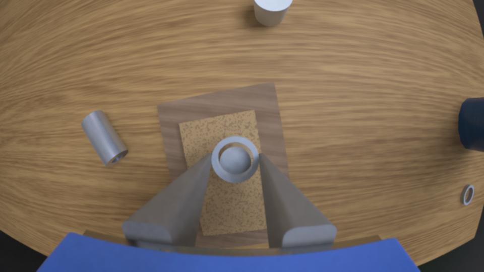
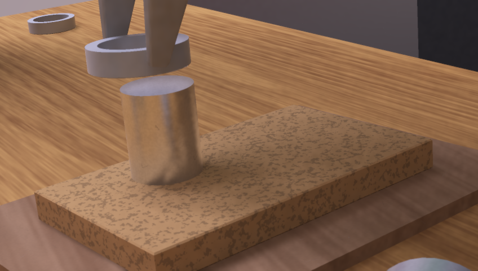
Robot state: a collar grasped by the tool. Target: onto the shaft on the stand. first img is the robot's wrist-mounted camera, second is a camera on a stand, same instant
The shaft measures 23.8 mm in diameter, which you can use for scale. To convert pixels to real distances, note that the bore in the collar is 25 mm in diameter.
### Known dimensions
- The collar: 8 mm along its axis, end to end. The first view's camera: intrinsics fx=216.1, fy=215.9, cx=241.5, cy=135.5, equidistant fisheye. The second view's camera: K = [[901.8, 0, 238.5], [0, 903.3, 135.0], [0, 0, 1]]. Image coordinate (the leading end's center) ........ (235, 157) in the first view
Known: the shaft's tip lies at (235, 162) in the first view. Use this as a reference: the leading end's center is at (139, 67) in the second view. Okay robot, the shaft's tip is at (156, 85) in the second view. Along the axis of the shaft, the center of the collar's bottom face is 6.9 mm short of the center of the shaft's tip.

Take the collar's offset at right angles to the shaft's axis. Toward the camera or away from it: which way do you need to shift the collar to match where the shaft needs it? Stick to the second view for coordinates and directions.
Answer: Away

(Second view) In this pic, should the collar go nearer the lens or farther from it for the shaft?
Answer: Farther

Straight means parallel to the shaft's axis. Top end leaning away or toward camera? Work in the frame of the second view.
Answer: away

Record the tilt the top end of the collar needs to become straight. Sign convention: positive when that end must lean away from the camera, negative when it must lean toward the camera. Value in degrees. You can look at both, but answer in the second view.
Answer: -3°
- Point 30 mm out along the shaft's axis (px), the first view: (232, 171)
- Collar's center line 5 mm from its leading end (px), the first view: (235, 159)
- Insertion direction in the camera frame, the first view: [0.04, -0.07, 1.00]
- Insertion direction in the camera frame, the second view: [0.09, 0.94, 0.32]
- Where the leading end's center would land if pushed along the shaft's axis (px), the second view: (142, 87)
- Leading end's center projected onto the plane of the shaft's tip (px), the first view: (236, 156)
